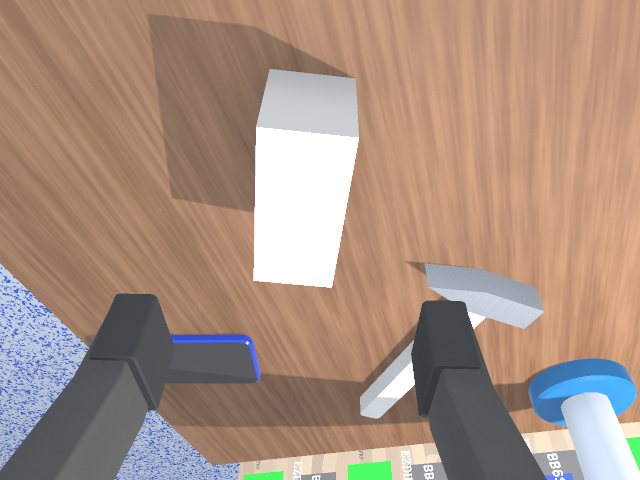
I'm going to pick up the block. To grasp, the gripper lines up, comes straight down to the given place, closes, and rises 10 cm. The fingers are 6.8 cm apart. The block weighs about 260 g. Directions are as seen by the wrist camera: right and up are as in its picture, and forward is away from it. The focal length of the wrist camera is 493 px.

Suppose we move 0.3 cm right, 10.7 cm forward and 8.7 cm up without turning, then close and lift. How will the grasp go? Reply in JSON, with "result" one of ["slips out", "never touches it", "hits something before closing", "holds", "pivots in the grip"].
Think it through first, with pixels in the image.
Open fingertips: (240, 110) and (378, 112)
Their height above the table: 3.6 cm
Way in: clear.
The fingers overlap it by 2.4 cm from their tips.
Width at the pads: 4.7 cm
Once gripped, the pads press on it head-on.
Weight: about 260 g
Center of mass: (302, 183), 4.8 cm horizontally from the middle of where it's gripped
The pads can hold that.
Answer: {"result": "holds"}
